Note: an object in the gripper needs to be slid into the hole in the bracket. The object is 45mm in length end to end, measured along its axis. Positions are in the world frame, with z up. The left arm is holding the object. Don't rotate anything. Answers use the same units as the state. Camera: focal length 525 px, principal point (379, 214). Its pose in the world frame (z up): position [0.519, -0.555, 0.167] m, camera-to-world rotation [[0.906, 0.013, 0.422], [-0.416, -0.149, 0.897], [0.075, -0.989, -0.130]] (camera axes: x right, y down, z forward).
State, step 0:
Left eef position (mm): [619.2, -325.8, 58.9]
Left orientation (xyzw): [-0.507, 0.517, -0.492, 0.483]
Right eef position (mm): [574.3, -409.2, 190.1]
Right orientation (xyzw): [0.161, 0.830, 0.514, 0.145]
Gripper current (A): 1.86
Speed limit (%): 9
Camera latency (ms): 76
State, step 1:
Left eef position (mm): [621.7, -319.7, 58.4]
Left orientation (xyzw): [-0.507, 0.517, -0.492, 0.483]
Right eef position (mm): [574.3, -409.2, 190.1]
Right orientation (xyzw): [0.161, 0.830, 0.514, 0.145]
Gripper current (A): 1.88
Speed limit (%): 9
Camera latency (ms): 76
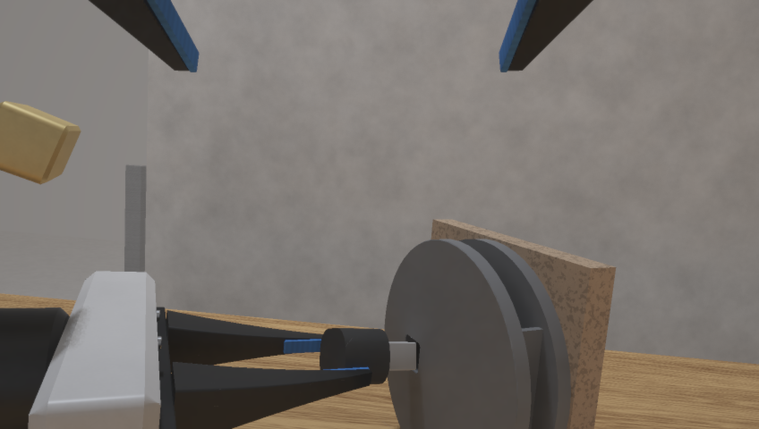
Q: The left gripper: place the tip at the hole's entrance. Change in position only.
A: [2.6, 3.1, -0.2]
